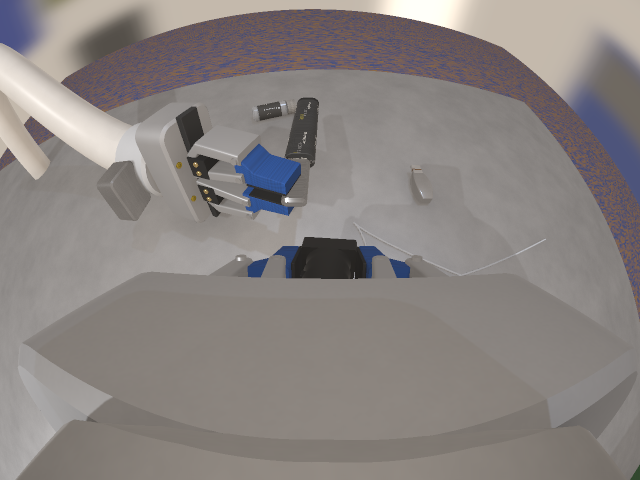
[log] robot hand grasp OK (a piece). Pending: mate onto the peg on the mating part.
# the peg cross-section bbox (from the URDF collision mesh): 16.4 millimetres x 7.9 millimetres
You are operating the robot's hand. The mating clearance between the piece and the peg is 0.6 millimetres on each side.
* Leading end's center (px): [329, 252]
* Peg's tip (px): [293, 204]
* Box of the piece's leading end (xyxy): [303, 236, 356, 268]
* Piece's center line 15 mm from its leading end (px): [327, 270]
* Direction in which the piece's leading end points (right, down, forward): [0.11, -0.56, 0.82]
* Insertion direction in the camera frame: [0.02, -0.81, 0.59]
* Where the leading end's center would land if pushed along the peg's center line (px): [329, 207]
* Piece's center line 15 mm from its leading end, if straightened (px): [329, 277]
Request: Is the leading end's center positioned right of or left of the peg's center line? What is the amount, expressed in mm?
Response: 22.6 mm right
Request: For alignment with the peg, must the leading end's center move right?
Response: No
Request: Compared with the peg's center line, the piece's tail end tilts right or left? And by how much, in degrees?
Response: 6.6 degrees left
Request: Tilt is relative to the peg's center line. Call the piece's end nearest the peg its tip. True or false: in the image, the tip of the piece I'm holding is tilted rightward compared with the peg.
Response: True
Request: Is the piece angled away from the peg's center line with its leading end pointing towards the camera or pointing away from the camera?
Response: Away
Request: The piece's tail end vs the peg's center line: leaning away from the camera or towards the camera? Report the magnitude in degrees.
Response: 19.1 degrees towards
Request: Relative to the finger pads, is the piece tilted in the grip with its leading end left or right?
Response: Right
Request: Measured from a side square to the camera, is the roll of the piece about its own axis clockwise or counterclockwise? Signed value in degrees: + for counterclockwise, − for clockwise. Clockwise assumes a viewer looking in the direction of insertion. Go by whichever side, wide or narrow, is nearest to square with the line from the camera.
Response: 5.2
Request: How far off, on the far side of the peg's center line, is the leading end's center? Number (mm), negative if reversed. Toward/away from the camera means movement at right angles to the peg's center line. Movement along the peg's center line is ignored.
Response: 0.9
